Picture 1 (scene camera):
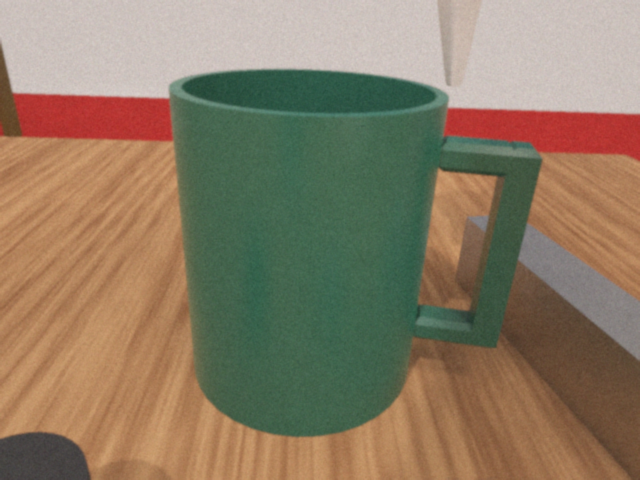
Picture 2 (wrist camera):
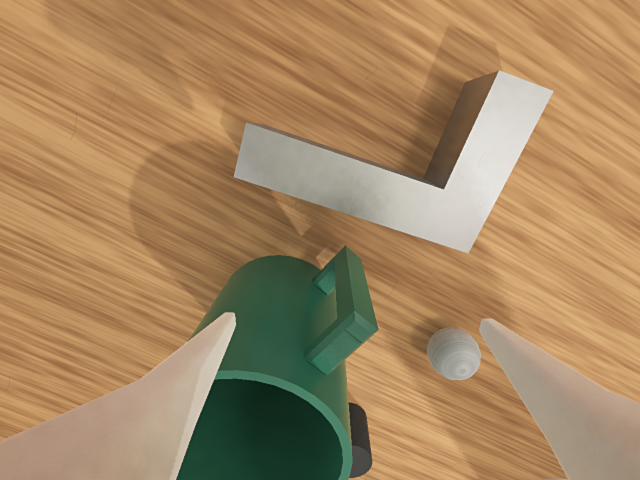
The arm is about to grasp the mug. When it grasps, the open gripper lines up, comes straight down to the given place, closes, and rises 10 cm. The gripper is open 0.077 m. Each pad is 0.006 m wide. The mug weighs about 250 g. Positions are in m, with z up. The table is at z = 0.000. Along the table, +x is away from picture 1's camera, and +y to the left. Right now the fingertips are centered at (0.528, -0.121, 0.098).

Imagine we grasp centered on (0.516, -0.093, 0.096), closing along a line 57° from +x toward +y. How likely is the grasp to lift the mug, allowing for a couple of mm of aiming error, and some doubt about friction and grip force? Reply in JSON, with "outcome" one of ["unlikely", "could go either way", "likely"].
{"outcome": "could go either way"}
